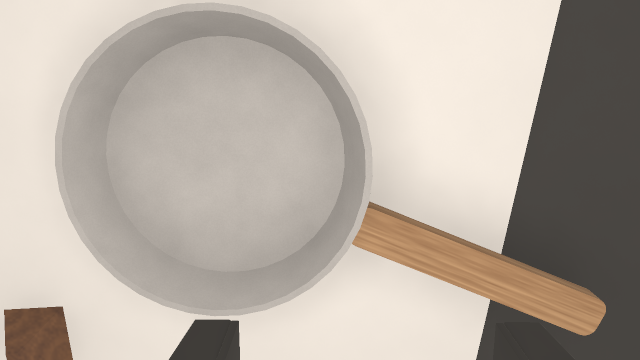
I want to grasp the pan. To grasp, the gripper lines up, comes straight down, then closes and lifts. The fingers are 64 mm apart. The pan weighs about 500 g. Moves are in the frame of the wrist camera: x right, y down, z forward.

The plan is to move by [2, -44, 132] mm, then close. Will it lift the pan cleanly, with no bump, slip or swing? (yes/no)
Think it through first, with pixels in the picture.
Open fingertips: [284, 181] and [408, 182]
Their height above the table: 24 mm
Way in: clear.
The fingers overlap it by 10 mm from their tips.
Width at the pads: 9 mm
Once gripped, the pads press on it about 10° from head-on.
Weight: about 500 g
Center of mass: [242, 170], 65 mm horizontally from the middle of where it's gripped
That's more twist than the pads can resist.
Answer: no
